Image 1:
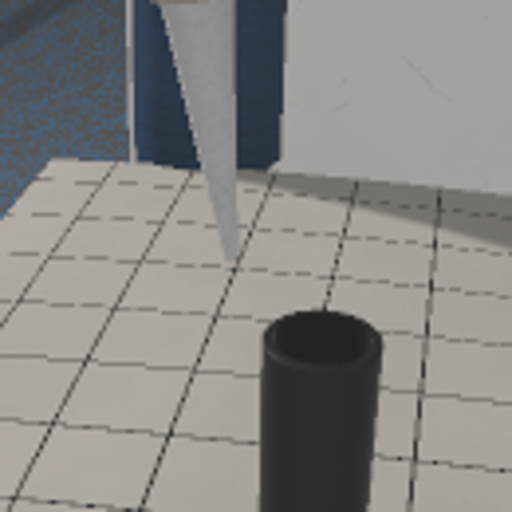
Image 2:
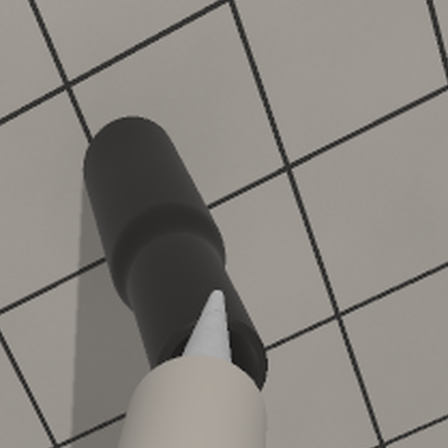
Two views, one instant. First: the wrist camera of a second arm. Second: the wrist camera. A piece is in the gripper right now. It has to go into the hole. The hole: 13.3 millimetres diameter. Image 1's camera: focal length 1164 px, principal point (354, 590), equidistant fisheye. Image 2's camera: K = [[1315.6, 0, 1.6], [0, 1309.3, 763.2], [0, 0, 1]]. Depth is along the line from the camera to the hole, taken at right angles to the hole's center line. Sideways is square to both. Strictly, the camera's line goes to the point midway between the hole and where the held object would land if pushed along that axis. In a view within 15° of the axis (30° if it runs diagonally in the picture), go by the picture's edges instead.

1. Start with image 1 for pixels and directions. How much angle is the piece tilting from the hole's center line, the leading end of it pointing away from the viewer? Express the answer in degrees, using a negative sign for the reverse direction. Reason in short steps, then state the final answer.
If it were straight, the piece would be seen about 63° from end-on
It's seen about 54° from end-on
Its tail end leans 63 - 54 = 9° toward the viewer, so its leading end points away from the viewer
=> +9
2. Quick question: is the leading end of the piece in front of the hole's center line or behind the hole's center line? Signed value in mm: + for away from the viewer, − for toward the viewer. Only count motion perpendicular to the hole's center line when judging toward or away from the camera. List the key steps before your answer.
Image 1: leading end at (231, 258), hole at (322, 338)
Image 2: leading end at (216, 296), hole at (211, 373)
Let g be the gap along the axis, d the offset away from image 1's camera, and s the offset to the right in image 1
s ≈ -12.3 mm
In image 1 it looks 9.9 mm out along the axis: 0.86 g + 0.51 d + 0.02 s = 9.9
In image 2 it looks 4.2 mm across the axis (right is positive): 0.99 d + 0.15 s = 4.2
Solving: g = 8.2 mm, d = 6.1 mm
=> +6.1
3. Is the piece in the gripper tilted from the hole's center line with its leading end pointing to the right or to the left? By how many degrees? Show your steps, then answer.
Leading end at (231, 258)
30 mm back along its center line: (204, 57)
If it were straight, that would be at (234, 41)
The difference has a component of 27.4 px to the left
At about 8.48 px/mm, that's 27.4 / 8.48 = 3.2 mm
Its tail end leans asin(3.2 / 30) = 6° that way, so its leading end points to the right
=> 6° right
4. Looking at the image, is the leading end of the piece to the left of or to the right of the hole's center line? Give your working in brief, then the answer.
Leading end at (231, 258), hole at (322, 338)
Gap along the axis ≈ 8.3 mm
Pushed straight in, it lands at (231, 313)
Its miss has a component of 92.1 px to the left
Scale that way ≈ 7.51 px/mm
Offset = 92.1 / 7.51 = 12.3 mm
=> Left
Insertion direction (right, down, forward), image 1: [-0.06, 0.73, 0.68]
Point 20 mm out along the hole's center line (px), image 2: (234, 430)
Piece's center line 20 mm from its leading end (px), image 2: (207, 351)
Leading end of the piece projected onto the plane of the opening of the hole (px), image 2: (207, 277)
